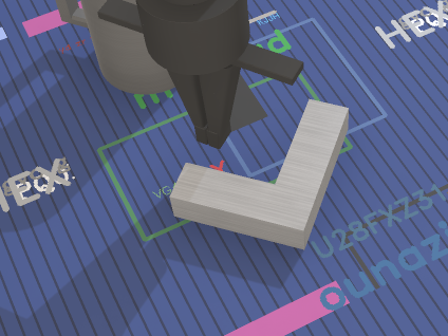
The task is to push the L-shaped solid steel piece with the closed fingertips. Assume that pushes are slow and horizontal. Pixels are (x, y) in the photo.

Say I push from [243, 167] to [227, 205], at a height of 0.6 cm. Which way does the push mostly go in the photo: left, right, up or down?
down

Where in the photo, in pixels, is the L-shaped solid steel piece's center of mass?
[276, 182]

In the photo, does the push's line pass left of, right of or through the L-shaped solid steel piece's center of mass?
Left of it

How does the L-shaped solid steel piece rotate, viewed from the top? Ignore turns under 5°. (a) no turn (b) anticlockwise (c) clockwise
b
